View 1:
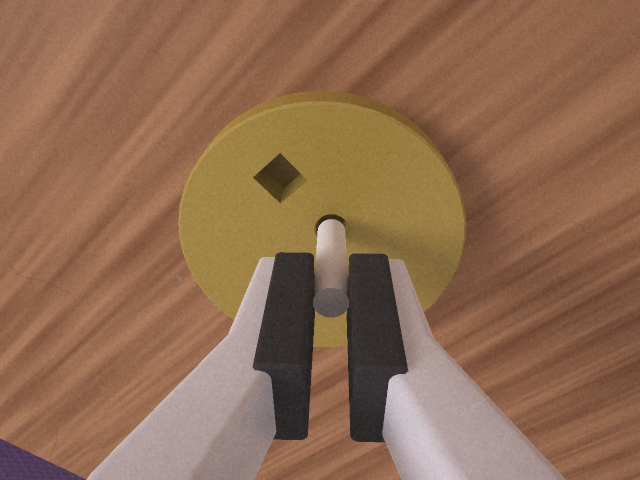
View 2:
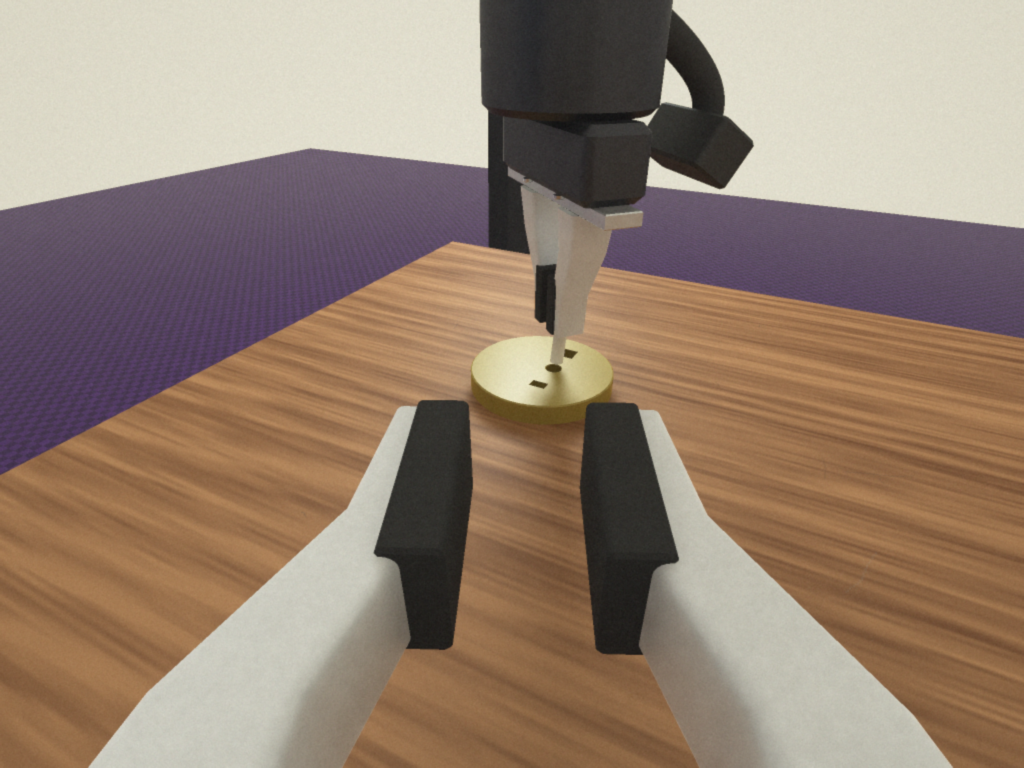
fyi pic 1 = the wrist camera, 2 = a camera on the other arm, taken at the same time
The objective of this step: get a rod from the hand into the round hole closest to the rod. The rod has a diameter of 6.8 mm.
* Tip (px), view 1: (331, 231)
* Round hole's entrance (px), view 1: (331, 229)
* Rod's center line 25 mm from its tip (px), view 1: (331, 288)
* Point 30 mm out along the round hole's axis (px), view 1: (330, 307)
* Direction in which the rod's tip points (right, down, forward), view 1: [0.03, -0.46, 0.89]
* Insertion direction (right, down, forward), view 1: [0.03, -0.53, 0.85]
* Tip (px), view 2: (556, 361)
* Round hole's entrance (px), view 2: (553, 368)
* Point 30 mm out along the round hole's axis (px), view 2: (556, 315)
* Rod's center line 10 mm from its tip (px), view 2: (558, 344)
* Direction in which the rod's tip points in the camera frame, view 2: [-0.09, 0.86, 0.50]
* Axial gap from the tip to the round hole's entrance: 3.7 mm
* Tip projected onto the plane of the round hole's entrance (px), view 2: (556, 367)
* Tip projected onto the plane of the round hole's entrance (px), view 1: (331, 224)
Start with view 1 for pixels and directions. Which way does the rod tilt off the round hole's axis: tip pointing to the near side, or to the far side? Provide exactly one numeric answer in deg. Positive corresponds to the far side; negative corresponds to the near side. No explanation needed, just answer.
4.4
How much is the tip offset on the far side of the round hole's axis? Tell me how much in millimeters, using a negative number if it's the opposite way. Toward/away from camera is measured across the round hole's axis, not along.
-1.5
